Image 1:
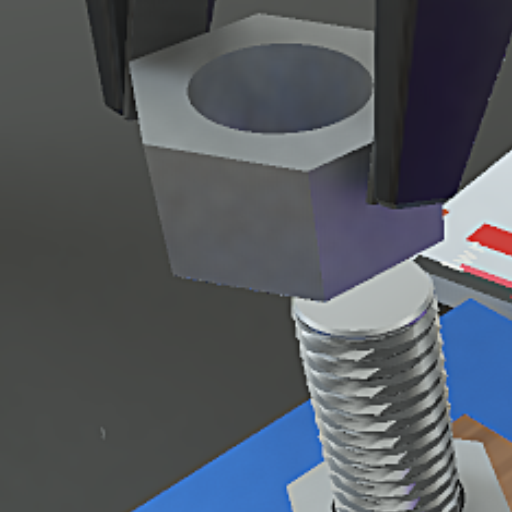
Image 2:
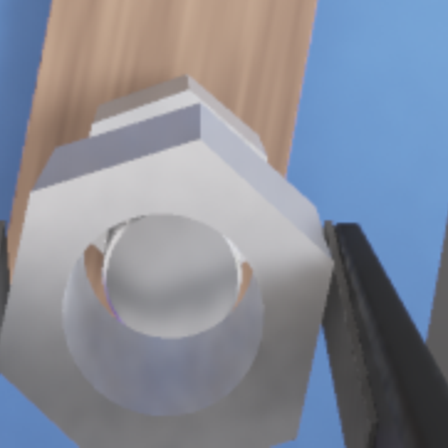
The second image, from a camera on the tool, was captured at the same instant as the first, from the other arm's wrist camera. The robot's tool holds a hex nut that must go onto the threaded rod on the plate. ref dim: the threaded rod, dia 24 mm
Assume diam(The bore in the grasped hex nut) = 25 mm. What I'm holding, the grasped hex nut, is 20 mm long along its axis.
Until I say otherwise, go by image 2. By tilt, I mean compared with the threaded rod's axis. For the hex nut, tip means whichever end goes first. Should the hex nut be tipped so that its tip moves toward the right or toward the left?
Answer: Its tip should move toward the left.

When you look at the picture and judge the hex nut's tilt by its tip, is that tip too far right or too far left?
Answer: The tip is too far right.

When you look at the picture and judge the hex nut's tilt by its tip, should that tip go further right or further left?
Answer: The tip should go further left.

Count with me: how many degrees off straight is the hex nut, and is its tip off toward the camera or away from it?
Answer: 2 degrees, toward the camera.

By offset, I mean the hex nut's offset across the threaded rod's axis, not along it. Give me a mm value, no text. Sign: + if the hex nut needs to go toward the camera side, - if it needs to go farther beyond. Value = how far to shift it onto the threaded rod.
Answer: -11.2

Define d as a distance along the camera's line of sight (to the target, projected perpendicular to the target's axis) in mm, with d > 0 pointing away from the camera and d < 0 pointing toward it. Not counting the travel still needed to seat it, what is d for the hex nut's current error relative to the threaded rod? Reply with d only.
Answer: -11.2

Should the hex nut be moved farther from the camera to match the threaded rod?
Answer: Yes
